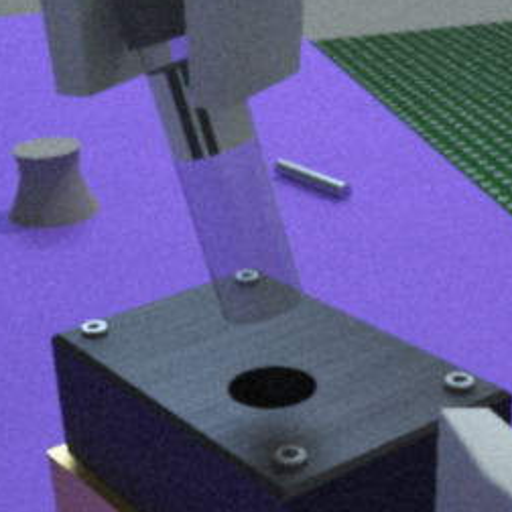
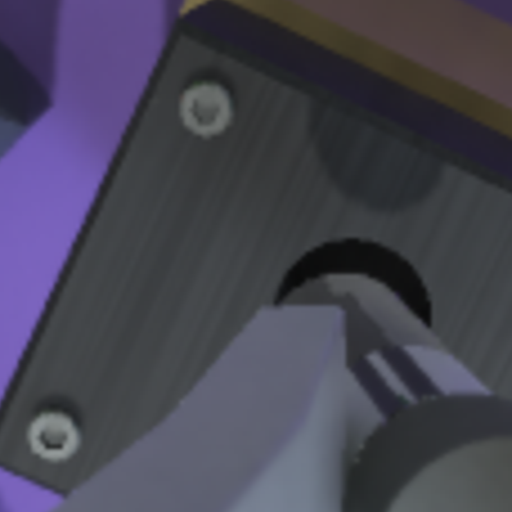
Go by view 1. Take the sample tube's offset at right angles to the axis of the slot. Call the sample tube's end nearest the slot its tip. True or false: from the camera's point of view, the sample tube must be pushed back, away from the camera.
True
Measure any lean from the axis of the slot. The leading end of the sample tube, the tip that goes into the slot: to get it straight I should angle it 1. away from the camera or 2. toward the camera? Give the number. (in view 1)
1
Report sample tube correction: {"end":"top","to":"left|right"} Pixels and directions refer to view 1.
{"end":"top","to":"right"}
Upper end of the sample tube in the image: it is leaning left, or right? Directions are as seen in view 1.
left
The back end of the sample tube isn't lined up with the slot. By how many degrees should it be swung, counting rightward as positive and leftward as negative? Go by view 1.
+14°
